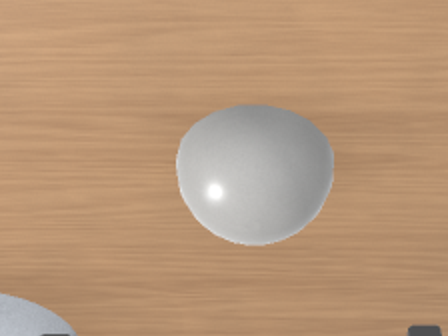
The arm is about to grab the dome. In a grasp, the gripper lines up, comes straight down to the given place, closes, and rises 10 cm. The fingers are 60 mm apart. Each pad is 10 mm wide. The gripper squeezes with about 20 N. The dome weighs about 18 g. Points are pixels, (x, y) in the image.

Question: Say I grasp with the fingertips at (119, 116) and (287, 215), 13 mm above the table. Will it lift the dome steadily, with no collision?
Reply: No.
